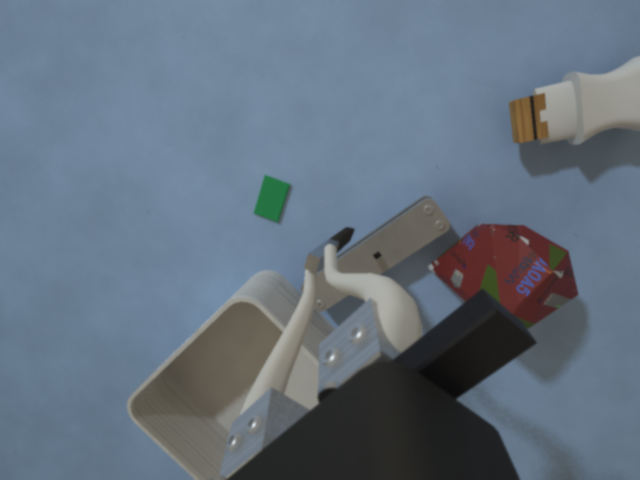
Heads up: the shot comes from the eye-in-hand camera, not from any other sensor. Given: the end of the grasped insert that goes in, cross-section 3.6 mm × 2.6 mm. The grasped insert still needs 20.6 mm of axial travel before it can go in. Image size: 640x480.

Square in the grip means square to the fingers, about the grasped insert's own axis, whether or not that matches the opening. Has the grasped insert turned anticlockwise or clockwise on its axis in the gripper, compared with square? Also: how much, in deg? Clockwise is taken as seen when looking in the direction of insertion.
Unclear from this view: probably between 3° anticlockwise and 43° anticlockwise. I'd look again from closer, or from another side.

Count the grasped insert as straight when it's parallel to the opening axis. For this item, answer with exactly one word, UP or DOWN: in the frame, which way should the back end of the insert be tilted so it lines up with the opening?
DOWN

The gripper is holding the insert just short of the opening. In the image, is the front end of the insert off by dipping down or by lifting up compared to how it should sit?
down

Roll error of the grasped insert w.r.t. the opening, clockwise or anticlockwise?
anticlockwise

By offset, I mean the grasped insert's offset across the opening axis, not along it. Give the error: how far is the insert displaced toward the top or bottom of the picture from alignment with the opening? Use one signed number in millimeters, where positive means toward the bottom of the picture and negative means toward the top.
-18.9 mm

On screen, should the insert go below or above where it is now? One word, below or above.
below

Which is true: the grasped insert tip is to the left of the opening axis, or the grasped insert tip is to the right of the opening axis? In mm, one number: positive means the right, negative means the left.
-13.6

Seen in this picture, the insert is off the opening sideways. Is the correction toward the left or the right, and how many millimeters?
Toward the right, 13.6 mm

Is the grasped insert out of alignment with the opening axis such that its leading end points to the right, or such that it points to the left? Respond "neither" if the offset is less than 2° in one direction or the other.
right
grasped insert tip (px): (351, 231)
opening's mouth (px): (377, 255)
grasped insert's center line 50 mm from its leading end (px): (326, 251)
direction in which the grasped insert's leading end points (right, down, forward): [0.28, -0.19, 0.94]
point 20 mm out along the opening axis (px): (376, 265)
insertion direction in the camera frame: [0.16, -0.24, 0.96]
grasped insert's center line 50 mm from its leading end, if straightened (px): (341, 258)
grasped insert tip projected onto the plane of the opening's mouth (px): (354, 223)
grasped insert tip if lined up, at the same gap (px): (376, 266)
